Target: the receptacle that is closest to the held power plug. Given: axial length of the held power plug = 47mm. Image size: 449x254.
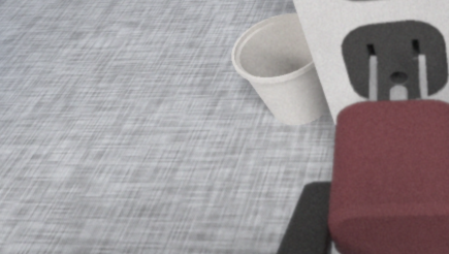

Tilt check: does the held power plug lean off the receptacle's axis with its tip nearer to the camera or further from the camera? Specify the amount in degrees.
nearer, 4°

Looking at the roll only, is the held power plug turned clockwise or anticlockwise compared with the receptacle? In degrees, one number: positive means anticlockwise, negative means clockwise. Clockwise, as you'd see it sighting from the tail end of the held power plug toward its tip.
-7

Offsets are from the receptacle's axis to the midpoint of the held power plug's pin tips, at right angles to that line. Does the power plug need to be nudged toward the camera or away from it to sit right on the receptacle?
Away from it

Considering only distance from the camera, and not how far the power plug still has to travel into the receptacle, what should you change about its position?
Move it farther from the camera

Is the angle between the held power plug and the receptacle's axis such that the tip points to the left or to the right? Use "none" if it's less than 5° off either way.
none
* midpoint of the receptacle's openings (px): (396,64)
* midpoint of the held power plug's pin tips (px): (398,75)
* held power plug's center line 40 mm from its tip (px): (401,209)
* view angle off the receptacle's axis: 44°
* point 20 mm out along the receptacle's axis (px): (396,116)
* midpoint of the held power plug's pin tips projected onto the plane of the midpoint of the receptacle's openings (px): (398,53)
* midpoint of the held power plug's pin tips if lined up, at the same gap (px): (396,87)
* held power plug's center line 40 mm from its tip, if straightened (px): (398,204)
